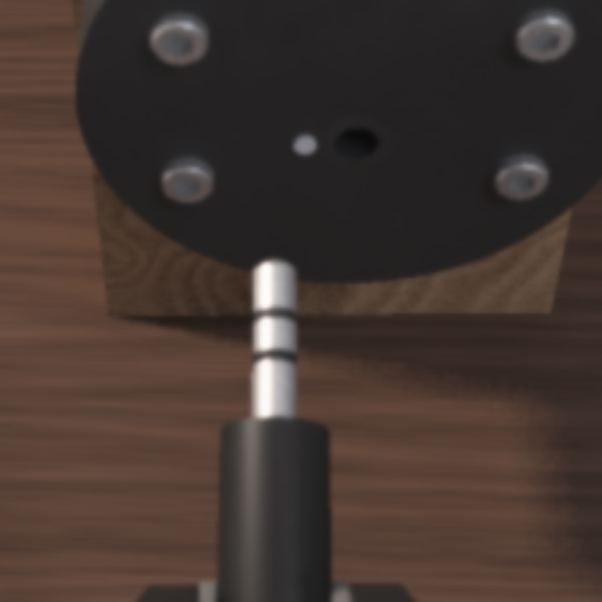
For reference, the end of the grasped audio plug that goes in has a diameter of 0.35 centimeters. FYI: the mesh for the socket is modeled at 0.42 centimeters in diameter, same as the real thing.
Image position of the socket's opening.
(356, 142)
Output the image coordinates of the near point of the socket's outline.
(356, 127)
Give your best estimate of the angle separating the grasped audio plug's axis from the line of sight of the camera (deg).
68°
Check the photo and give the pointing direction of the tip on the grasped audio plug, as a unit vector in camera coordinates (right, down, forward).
[0.01, -0.87, 0.50]
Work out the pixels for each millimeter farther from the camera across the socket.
7.3
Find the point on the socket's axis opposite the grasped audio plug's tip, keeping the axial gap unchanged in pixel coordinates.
(369, 308)
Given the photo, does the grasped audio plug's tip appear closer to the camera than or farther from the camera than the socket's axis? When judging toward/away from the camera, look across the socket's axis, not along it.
Closer
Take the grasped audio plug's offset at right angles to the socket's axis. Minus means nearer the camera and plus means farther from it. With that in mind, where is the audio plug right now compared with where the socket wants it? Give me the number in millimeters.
-6 mm
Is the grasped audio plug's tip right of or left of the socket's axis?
Left
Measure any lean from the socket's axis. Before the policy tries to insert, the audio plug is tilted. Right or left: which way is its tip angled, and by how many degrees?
Right, 2 degrees
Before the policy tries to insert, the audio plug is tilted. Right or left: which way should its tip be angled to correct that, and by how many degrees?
Left, 2 degrees
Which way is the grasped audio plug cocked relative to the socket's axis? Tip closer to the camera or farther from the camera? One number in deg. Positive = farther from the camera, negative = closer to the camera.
-17
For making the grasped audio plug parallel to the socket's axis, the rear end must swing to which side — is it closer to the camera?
Yes
